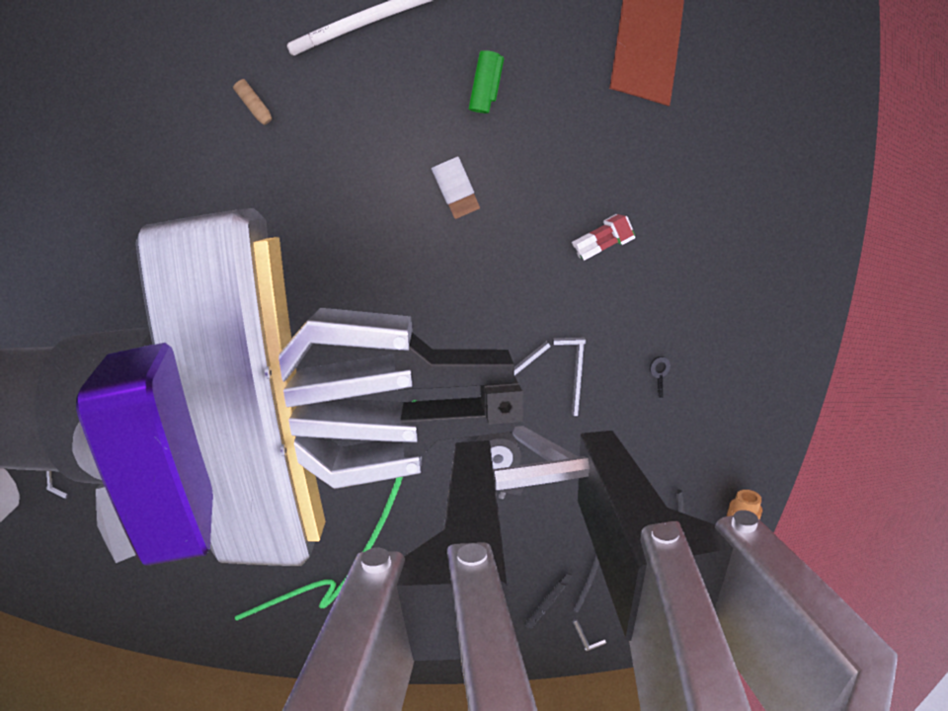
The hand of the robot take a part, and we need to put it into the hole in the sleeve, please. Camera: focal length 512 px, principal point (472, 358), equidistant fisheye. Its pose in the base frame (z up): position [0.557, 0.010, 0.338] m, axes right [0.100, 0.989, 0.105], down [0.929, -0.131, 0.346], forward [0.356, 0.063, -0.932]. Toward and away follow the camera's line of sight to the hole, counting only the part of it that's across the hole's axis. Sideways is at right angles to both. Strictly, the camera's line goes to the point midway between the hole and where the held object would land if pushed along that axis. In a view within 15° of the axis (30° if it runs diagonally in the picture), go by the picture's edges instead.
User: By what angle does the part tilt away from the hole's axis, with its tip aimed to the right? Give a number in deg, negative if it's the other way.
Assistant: -9.2

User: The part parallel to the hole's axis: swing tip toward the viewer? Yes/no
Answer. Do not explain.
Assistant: Yes

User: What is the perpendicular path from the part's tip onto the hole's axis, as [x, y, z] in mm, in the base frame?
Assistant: [4.4, 0.1, 0.2]

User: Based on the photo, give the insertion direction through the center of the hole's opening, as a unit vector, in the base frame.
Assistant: [0.04, 0.00, -1.00]

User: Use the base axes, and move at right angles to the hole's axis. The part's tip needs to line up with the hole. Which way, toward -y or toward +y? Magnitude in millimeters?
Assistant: +y, 0.1 mm

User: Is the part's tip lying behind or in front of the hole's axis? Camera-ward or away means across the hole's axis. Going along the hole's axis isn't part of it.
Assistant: In front

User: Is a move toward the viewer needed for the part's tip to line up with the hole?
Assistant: No
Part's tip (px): (519, 432)
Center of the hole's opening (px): (505, 408)
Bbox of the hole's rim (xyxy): [498, 402, 511, 413]
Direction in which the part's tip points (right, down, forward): [-0.15, -0.01, 0.99]
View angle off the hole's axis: 25.6°

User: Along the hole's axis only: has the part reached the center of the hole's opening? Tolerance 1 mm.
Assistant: No
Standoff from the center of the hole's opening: 29.4 mm
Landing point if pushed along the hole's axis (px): (504, 397)
